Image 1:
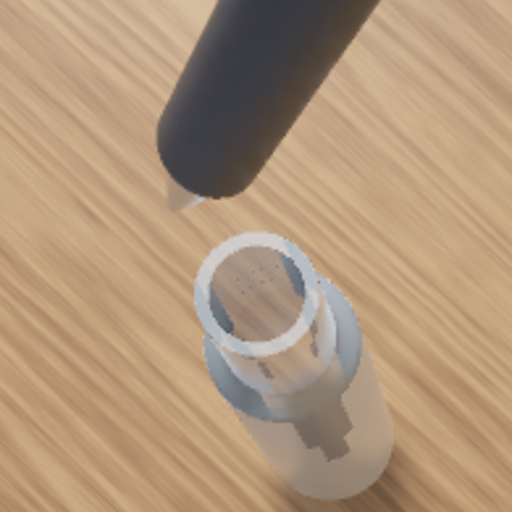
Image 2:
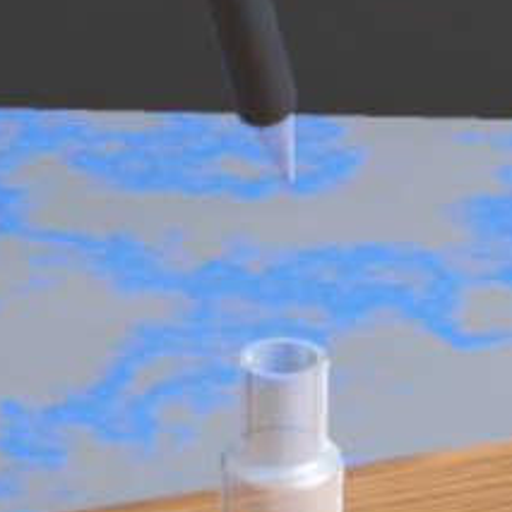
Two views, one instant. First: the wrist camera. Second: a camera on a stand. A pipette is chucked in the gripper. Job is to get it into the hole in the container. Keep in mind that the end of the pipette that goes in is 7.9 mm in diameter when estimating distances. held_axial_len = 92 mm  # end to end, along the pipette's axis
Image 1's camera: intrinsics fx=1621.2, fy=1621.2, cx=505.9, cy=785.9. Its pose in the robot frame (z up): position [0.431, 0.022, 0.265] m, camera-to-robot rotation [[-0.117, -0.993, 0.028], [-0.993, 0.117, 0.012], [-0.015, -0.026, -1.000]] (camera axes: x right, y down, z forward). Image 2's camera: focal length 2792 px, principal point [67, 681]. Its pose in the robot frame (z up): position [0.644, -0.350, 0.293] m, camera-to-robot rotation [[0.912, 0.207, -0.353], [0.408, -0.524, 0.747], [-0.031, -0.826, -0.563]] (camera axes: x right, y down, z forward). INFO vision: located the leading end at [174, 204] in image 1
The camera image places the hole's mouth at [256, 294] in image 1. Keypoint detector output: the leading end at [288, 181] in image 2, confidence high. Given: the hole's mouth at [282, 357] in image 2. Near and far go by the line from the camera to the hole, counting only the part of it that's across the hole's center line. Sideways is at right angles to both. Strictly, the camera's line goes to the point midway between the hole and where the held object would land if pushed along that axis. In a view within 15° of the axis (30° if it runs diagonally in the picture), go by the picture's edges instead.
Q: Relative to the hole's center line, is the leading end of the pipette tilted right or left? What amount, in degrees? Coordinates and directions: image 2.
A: Right, 12°
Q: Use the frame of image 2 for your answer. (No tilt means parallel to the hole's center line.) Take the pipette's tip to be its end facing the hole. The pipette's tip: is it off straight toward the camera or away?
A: Away, by 20°.
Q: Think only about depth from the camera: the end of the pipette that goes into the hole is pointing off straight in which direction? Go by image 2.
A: Away from the camera
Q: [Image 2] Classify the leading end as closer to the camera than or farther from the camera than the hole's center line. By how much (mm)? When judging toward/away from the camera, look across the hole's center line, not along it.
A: Farther, 3 mm
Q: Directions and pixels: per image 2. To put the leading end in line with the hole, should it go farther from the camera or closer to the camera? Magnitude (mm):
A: Closer, 3 mm
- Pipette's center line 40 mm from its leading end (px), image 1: [271, 41]
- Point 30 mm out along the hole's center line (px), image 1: [207, 197]
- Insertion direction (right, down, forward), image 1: [0.02, 0.03, 1.00]
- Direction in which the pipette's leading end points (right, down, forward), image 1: [-0.38, -0.01, 0.92]
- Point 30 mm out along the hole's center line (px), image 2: [285, 194]
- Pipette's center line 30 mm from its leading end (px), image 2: [250, 44]
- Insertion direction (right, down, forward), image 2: [0.03, 0.83, 0.56]
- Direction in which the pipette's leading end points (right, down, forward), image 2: [0.26, 0.57, 0.78]
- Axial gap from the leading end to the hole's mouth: 31 mm
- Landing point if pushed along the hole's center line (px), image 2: [285, 348]
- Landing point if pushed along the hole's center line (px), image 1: [230, 303]
